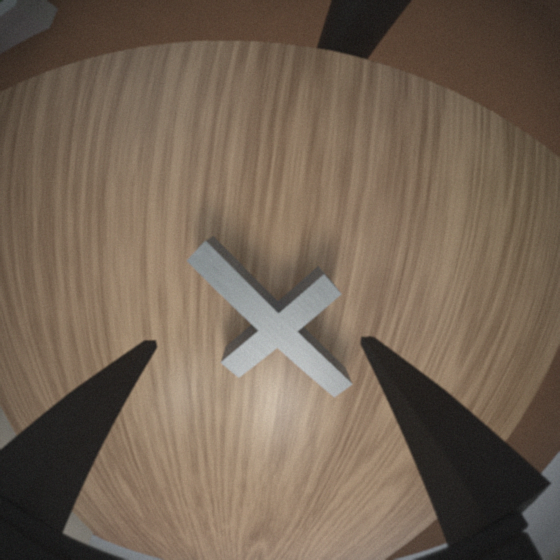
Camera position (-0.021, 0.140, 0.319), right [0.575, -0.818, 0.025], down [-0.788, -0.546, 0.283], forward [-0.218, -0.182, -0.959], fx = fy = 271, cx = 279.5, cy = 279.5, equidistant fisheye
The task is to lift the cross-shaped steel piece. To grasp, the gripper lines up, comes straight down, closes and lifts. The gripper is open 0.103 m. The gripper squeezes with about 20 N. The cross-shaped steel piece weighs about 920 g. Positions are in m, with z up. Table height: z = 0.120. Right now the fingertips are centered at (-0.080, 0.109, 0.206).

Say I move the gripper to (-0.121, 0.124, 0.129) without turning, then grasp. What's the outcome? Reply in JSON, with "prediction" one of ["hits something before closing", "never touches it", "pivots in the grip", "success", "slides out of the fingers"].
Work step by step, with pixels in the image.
Open fingertips: (157, 322) and (283, 321)
Their height above the table: 0.009 m
Way in: a finger hits the cross-shaped steel piece at (284, 328).
Answer: {"prediction": "hits something before closing"}

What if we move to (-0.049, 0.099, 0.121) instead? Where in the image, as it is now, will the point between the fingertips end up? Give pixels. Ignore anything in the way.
(296, 264)

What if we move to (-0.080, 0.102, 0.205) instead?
(269, 352)

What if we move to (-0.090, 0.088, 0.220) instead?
(281, 397)

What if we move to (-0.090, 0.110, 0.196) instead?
(244, 348)

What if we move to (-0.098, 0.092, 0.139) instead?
(266, 328)

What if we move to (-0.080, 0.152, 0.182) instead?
(192, 281)

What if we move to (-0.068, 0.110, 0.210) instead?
(267, 330)

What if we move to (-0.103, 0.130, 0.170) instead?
(210, 325)
